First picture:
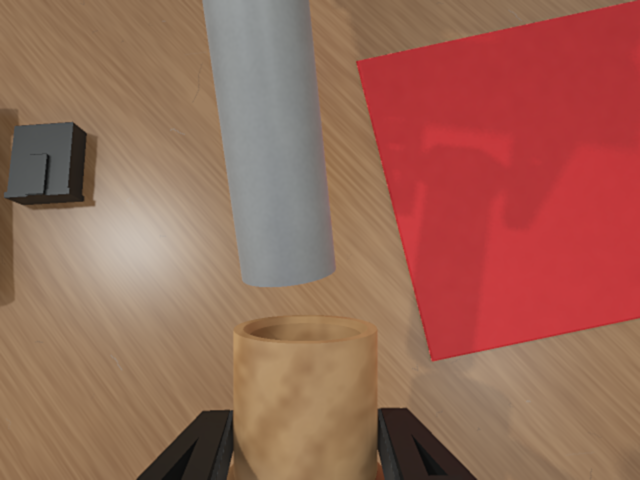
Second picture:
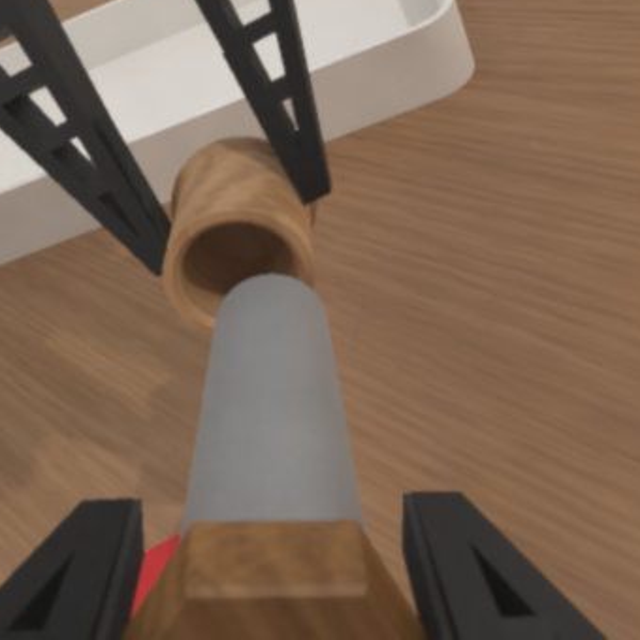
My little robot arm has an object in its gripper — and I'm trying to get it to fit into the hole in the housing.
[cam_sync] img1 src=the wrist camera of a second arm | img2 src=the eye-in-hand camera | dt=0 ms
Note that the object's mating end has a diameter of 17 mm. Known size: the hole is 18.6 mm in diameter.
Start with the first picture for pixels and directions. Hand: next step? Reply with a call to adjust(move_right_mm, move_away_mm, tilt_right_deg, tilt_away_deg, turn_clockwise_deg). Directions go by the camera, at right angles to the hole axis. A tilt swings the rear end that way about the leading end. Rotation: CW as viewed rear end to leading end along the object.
adjust(2.8, -5.5, 6, 11, 0)

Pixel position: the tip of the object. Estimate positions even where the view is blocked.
(289, 272)

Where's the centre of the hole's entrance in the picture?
(305, 326)

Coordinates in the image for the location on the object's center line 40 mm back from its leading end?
(260, 37)

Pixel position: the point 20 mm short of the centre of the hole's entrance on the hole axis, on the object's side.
(305, 208)

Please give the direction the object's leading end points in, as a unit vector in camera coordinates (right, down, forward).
[0.10, 0.98, 0.19]

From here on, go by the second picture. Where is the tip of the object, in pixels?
(271, 327)

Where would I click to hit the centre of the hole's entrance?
(238, 277)

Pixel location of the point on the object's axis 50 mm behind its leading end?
(273, 538)

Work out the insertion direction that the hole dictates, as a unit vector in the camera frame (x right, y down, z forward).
[-0.03, -0.43, 0.90]

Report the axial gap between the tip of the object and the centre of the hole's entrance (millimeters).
8.8 mm

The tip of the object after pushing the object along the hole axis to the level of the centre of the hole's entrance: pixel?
(271, 296)

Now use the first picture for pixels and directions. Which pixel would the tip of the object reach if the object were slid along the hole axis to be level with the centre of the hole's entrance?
(289, 321)

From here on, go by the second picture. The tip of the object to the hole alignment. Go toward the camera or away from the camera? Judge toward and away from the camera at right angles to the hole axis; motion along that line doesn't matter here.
toward

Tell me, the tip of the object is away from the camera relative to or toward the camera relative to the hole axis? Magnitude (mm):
away, 3.2 mm
